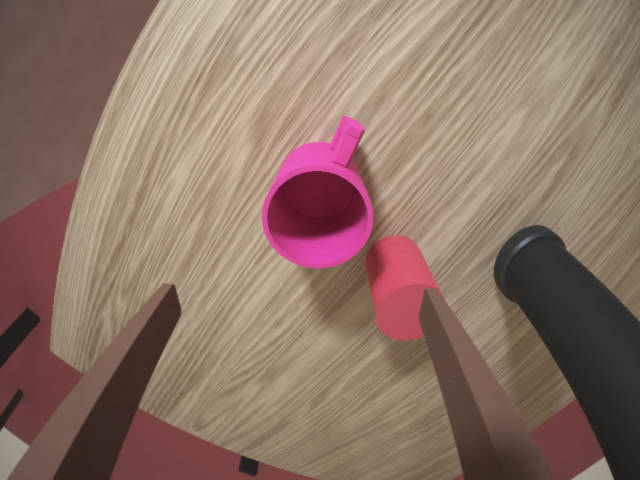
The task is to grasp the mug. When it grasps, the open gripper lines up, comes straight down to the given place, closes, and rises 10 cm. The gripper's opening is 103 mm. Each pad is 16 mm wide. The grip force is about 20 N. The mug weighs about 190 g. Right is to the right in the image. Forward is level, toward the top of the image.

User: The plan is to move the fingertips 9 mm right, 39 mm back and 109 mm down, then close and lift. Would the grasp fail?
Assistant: Yes.

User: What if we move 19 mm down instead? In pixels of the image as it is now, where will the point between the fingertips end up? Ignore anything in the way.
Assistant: (299, 277)

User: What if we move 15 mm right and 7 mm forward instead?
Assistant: (335, 288)

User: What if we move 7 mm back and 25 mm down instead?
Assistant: (301, 283)

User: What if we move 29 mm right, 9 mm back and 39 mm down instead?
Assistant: (359, 271)

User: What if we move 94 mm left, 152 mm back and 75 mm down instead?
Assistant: (206, 381)

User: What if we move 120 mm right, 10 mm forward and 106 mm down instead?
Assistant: (474, 198)

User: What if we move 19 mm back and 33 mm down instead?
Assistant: (302, 294)

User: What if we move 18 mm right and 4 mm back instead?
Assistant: (341, 310)
